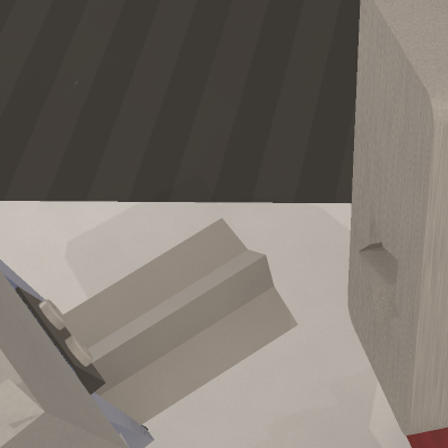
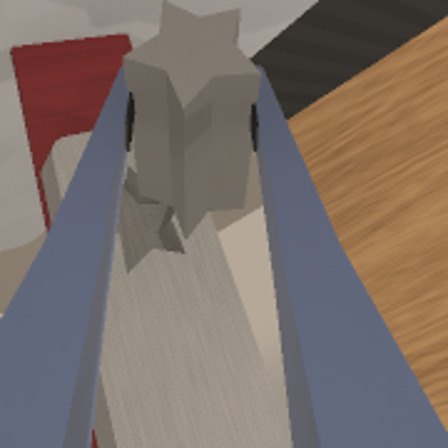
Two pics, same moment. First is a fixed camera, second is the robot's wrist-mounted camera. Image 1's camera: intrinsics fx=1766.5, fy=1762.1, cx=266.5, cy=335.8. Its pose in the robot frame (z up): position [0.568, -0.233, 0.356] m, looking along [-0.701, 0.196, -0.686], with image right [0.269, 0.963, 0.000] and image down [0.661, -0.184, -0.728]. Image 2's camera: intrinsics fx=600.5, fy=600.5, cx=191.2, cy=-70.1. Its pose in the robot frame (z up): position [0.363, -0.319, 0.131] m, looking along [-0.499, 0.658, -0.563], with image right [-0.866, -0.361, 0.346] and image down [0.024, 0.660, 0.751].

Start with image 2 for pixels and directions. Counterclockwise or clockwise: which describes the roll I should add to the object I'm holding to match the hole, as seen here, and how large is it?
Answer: Clockwise, 6°.
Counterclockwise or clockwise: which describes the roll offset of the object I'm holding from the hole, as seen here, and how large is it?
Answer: Counterclockwise, 6°.
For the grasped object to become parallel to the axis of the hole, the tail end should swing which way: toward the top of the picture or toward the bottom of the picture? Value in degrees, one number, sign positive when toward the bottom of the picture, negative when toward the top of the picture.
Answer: 4
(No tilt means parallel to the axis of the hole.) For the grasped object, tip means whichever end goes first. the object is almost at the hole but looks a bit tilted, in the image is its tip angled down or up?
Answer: its tip is angled down.
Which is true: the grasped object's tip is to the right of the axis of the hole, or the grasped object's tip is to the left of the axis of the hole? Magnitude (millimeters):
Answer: Right, 6.3 mm
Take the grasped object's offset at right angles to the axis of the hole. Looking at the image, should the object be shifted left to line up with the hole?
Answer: Yes
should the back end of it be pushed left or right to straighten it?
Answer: right
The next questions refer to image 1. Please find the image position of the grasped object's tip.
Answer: (257, 277)
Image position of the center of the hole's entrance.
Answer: (381, 278)
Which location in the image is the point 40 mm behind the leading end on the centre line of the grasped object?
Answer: (110, 369)
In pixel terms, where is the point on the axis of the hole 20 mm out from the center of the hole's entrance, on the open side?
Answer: (297, 294)
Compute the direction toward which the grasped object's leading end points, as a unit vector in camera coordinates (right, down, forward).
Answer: [0.81, -0.52, 0.26]
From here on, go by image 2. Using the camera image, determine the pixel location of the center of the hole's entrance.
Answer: (143, 217)
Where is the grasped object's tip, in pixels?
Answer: (193, 184)
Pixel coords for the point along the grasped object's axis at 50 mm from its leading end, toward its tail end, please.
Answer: (193, 84)
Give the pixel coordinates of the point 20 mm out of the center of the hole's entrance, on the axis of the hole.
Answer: (164, 194)
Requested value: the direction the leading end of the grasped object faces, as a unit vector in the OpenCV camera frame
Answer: [0.00, 0.75, 0.66]
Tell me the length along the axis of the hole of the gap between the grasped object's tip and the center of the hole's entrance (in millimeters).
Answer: 27.9 mm
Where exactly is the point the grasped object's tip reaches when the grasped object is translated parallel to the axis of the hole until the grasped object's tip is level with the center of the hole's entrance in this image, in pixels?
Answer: (162, 217)
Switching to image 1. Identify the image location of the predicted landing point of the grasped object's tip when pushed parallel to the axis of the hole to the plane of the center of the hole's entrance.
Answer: (373, 256)
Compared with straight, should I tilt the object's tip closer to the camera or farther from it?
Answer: Closer to the camera.
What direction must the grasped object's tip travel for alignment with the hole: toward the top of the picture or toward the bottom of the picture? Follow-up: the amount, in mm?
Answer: Down, 5.4 mm
